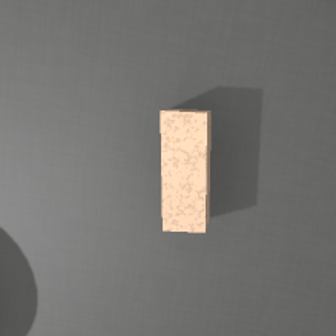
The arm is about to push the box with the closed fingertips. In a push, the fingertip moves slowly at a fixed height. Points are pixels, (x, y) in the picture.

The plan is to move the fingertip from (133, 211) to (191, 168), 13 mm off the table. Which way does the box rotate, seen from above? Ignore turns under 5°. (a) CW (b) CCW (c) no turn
b
